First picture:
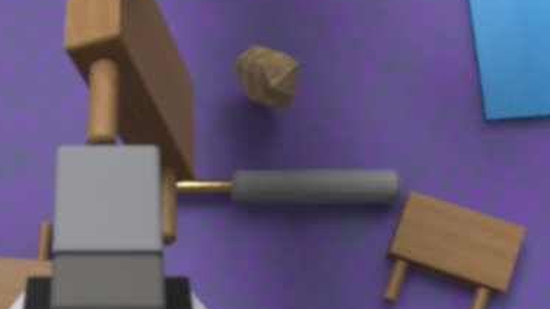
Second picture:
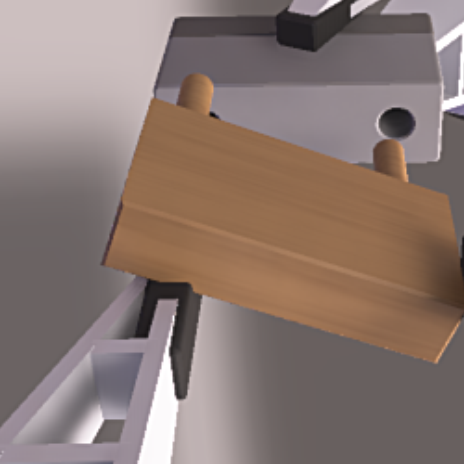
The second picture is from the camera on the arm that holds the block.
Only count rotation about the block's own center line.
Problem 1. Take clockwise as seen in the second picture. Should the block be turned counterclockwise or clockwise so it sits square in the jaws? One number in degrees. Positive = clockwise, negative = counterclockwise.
-22
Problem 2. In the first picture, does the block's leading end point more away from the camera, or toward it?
Toward
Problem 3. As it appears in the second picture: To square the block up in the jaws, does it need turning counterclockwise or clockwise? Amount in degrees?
22° counterclockwise
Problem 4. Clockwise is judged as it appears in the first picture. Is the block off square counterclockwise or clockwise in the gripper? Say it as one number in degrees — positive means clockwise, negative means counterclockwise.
-22
